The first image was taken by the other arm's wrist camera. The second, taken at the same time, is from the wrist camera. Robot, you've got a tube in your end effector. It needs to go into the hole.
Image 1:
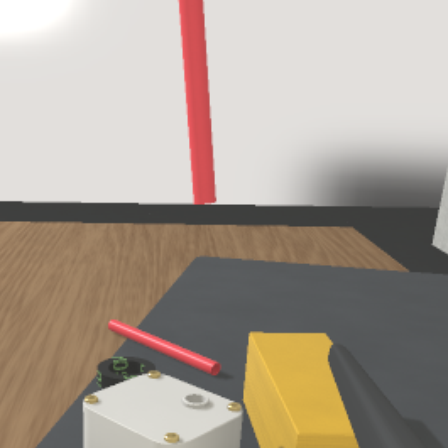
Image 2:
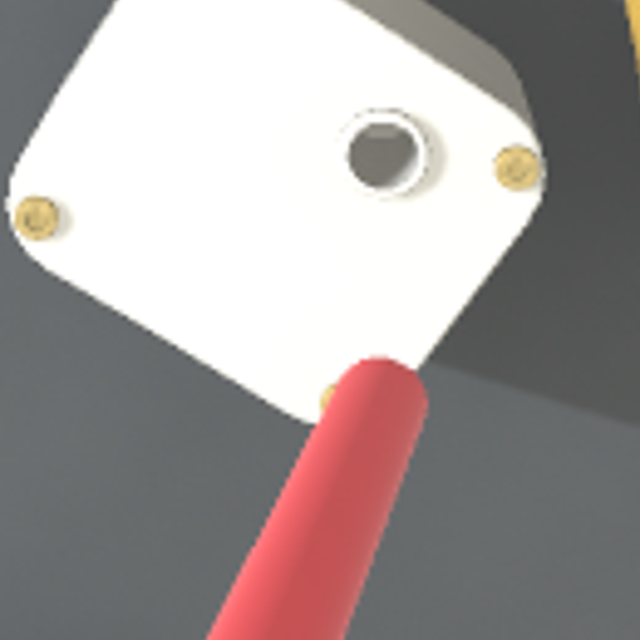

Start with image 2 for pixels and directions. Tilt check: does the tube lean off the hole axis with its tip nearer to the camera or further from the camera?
Further
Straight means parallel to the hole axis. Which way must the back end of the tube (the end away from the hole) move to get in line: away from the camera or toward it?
Away from the camera
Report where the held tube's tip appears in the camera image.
(380, 401)
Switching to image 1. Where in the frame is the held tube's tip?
(205, 203)
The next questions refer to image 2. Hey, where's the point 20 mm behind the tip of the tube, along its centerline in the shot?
(346, 479)
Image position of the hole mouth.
(383, 155)
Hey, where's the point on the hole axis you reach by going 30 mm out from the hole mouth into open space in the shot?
(386, 227)
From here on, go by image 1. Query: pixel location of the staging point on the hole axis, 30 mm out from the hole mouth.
(199, 330)
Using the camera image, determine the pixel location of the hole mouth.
(195, 398)
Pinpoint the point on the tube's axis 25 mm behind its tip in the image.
(199, 130)
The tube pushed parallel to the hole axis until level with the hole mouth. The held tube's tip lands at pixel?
(193, 399)
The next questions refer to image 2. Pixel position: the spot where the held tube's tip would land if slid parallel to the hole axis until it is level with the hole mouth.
(375, 161)
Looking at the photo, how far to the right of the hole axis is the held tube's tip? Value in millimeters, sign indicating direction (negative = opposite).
-1
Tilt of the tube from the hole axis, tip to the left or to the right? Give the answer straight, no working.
Right
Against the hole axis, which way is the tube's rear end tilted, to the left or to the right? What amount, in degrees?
7.9° left
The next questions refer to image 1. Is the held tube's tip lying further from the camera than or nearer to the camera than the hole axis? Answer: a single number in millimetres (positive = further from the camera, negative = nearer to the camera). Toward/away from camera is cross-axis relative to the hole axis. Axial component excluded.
-1
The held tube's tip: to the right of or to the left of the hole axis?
Left
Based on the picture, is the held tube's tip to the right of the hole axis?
No
